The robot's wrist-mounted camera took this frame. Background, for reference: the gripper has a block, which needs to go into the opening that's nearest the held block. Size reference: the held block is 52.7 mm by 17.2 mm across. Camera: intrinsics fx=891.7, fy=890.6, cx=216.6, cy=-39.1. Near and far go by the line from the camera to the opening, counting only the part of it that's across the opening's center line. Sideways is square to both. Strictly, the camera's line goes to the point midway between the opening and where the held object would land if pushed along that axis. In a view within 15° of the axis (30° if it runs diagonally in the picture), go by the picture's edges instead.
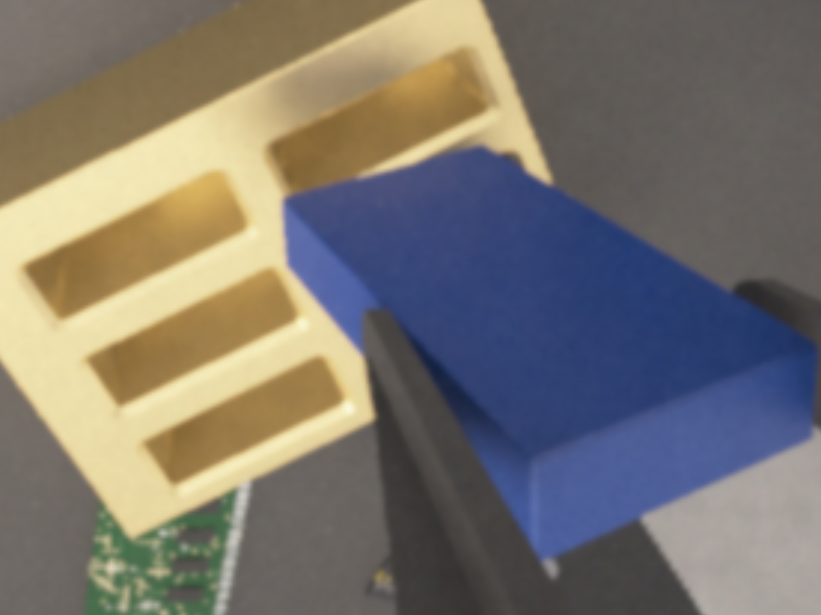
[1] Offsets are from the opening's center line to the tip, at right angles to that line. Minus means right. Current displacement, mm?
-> 8.0 mm
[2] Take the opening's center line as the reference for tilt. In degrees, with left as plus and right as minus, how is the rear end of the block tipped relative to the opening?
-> -14°
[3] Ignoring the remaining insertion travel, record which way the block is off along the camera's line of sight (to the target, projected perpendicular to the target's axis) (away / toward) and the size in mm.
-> Away, 1.8 mm
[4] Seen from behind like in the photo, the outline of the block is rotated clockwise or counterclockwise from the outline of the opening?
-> clockwise
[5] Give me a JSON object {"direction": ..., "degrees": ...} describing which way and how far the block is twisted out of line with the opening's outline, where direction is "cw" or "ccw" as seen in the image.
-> {"direction": "cw", "degrees": 22}
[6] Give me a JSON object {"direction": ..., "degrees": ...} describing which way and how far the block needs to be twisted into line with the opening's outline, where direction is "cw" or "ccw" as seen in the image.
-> {"direction": "ccw", "degrees": 22}
